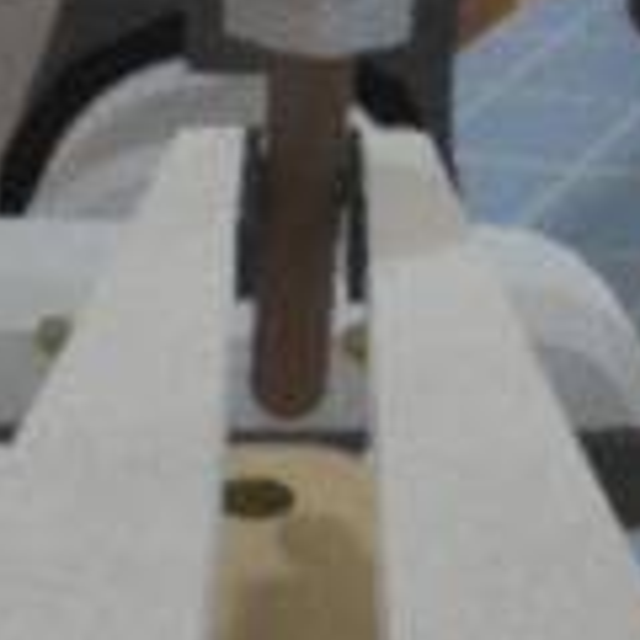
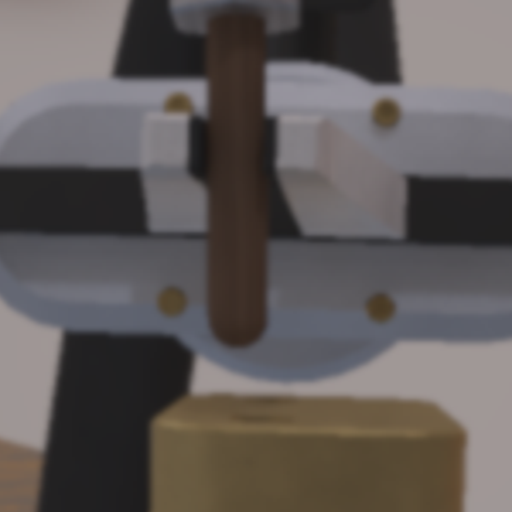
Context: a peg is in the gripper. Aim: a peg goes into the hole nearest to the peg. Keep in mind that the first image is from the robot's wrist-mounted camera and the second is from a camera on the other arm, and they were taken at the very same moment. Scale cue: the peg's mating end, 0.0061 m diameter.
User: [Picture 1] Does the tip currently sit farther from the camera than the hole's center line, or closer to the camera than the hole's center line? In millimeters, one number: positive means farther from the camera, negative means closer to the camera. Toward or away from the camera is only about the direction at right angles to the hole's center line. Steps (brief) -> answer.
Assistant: Picture 1: tip at (286, 413), hole at (253, 498)
Picture 2: tip at (238, 348), hole at (261, 418)
Let g be the gap along the axis, d the offset away from picture 1's camera, and s the offset to the right in picture 1
s ≈ 2.5 mm
In picture 1 it looks 6.6 mm out along the axis: 0.85 g + 0.52 d = 6.6
In picture 2 it looks 6.9 mm out along the axis: 1.0 g - 0.08 d = 6.9
Solving: g = 7.0 mm, d = 1.2 mm
=> +1.2
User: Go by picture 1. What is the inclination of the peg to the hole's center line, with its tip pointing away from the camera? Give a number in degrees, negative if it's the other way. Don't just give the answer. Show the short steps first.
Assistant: If it were straight, the peg would be seen about 61° from end-on
It's seen about 56° from end-on
Its rear end leans 61 - 56 = 5° closer to the camera, so its tip points farther from the camera
=> +5
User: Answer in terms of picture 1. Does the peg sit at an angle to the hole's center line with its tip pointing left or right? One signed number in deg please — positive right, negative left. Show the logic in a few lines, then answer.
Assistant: Tip at (286, 413)
30 mm back along its center line: (311, 63)
If it were straight, that would be at (292, 49)
The difference has a component of 18.8 px right
At about 13.98 px/mm, that's 18.8 / 13.98 = 1.3 mm
Its rear end leans asin(1.3 / 30) = 2° that way, so its tip points left
=> -2
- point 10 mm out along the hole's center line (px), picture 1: (254, 386)
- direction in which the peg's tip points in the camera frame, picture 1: [-0.07, 0.95, 0.29]
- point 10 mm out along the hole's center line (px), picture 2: (264, 318)
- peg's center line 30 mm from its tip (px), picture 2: (236, 53)
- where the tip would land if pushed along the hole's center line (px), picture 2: (236, 419)
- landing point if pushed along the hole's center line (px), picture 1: (285, 491)
